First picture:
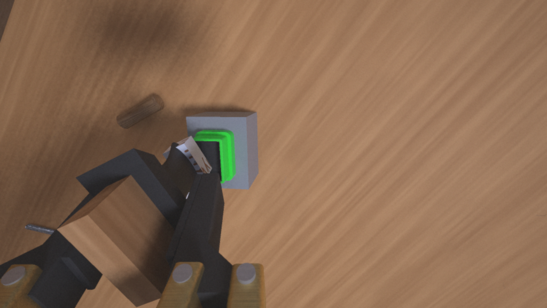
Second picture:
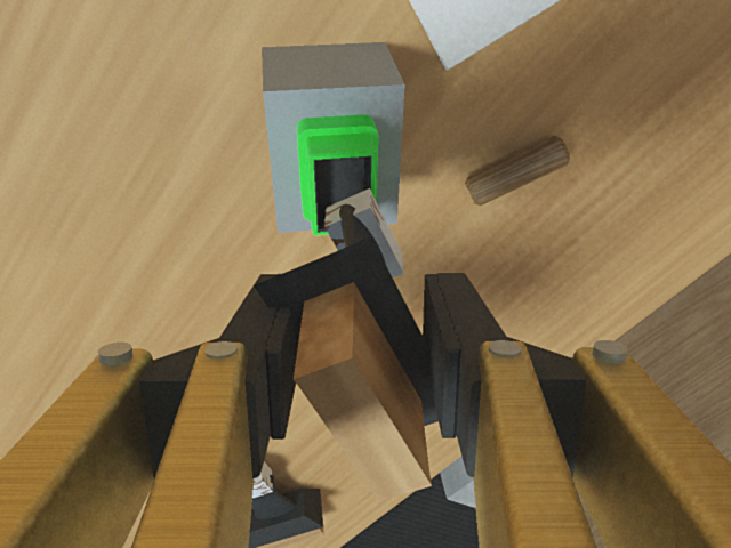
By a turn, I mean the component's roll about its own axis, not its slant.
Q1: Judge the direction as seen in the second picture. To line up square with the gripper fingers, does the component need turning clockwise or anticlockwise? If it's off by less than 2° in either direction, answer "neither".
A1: Clockwise
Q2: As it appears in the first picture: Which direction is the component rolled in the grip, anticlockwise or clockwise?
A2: Anticlockwise
